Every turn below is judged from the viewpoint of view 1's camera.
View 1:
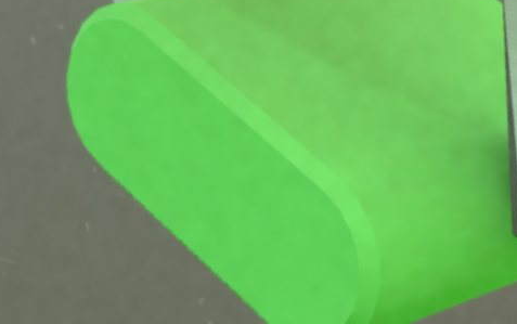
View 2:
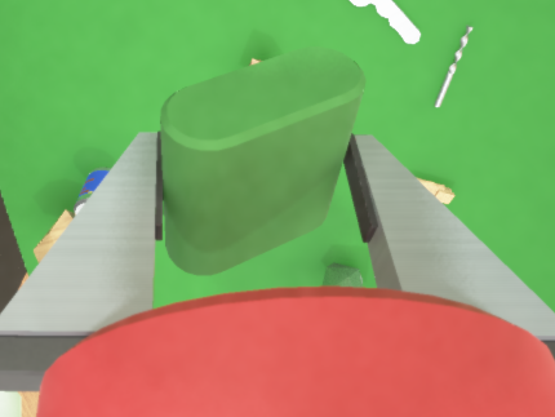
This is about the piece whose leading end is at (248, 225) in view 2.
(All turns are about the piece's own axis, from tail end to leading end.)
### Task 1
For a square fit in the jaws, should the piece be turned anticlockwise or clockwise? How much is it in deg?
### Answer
anticlockwise, 26°
